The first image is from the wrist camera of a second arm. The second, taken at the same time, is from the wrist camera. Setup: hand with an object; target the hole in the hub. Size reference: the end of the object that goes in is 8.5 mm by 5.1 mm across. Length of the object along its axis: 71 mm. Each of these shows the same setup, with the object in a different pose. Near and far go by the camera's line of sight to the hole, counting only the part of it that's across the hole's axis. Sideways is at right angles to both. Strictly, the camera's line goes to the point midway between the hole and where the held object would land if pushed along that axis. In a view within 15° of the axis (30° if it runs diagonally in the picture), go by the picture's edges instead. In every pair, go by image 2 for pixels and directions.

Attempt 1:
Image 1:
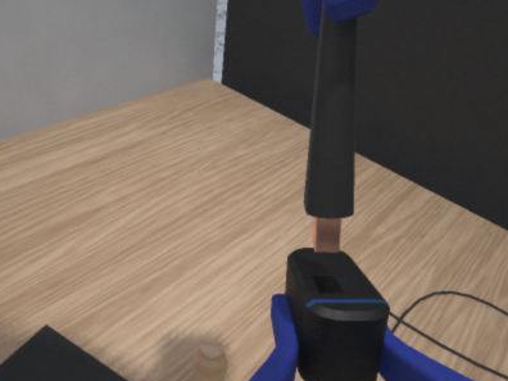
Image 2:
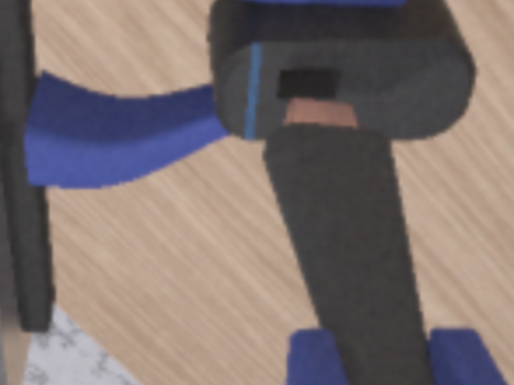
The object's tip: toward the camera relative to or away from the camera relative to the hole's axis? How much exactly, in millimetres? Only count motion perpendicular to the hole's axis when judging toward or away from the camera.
toward, 2 mm
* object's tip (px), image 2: (317, 116)
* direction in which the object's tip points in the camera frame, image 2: [0.01, -0.63, 0.78]

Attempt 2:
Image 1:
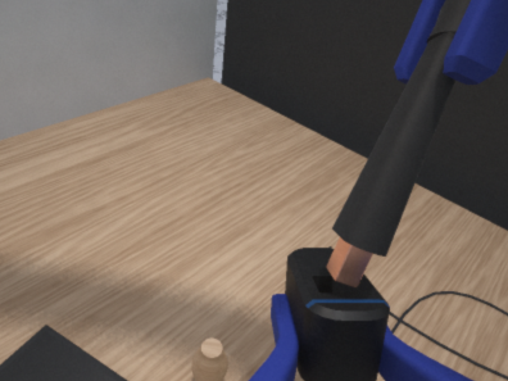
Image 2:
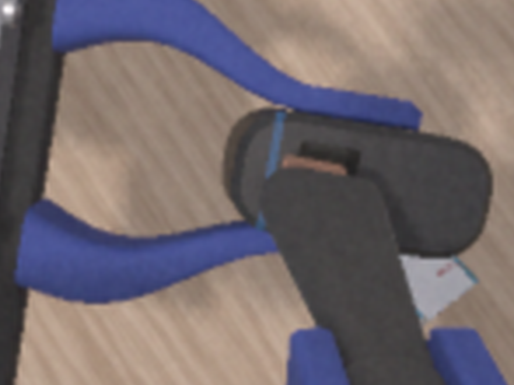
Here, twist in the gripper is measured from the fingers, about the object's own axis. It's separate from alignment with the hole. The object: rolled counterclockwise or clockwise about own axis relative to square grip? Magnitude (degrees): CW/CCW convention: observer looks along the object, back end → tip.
clockwise, 12°
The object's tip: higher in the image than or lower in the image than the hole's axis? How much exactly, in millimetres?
lower, 1 mm
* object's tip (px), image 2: (309, 175)
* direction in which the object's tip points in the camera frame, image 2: [0.01, -0.43, 0.90]

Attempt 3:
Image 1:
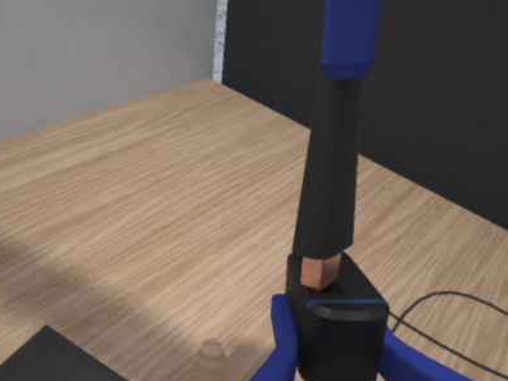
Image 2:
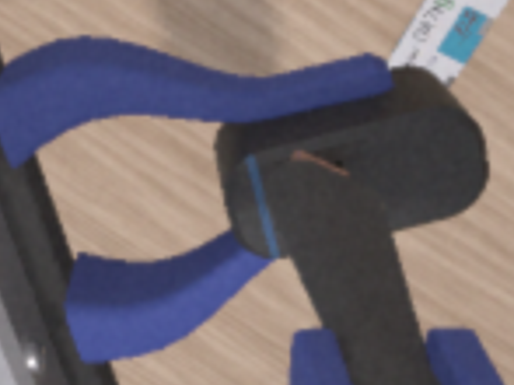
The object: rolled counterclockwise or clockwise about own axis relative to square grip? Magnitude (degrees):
clockwise, 26°
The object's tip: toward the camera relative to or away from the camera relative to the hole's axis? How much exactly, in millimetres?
toward, 2 mm
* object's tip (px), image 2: (313, 175)
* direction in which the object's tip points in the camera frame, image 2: [0.02, -0.43, 0.90]
